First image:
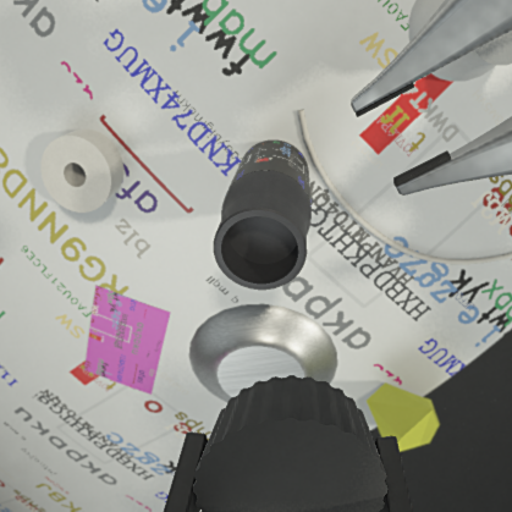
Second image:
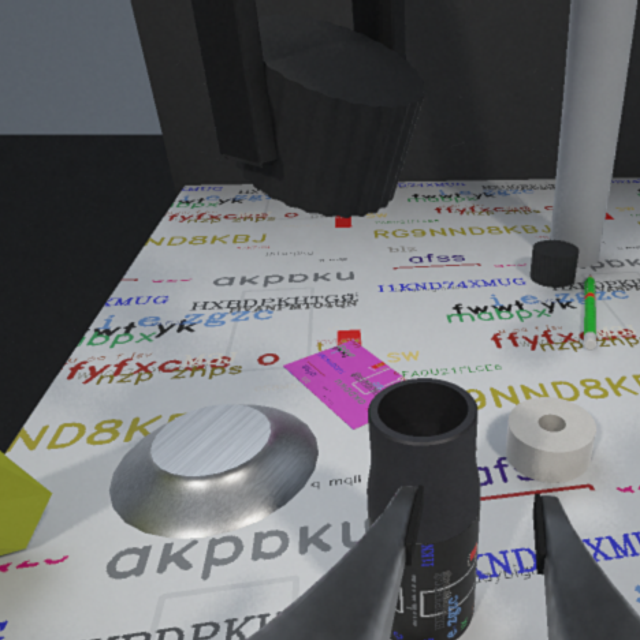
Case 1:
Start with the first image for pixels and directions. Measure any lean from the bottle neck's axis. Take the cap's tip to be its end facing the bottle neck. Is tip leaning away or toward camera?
away
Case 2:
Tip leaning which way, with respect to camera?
Away from the camera.
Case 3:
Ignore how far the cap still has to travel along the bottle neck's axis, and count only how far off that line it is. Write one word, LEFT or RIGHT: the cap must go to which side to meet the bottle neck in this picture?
LEFT
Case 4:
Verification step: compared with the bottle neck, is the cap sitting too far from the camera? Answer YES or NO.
YES
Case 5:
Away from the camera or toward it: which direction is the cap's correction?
Toward the camera.
